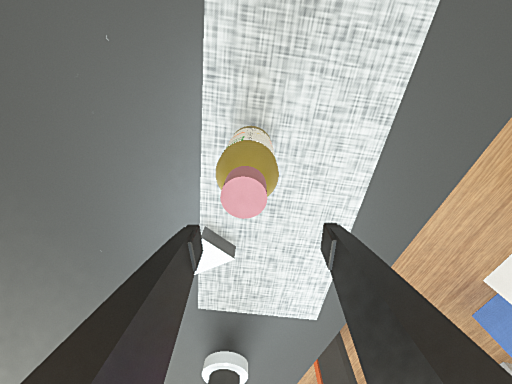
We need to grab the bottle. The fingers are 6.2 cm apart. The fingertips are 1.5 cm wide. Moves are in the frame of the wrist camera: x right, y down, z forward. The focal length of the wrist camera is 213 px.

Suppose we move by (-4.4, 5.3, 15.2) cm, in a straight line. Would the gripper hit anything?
No.

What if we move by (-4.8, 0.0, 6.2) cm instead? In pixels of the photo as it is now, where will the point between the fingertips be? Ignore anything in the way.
(200, 220)

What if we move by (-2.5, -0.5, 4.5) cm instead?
(225, 217)
